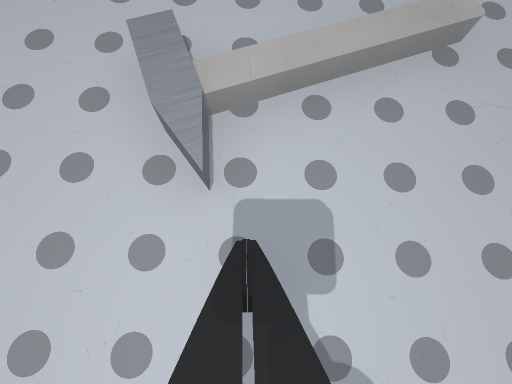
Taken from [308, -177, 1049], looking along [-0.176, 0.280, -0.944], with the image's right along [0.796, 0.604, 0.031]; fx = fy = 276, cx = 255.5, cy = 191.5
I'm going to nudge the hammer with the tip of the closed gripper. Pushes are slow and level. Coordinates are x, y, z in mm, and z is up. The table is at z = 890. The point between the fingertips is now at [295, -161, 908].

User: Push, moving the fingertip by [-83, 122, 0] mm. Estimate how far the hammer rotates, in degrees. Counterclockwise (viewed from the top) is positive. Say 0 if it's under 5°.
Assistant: 34

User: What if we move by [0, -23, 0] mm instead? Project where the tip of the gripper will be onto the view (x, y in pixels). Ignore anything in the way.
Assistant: [216, 285]
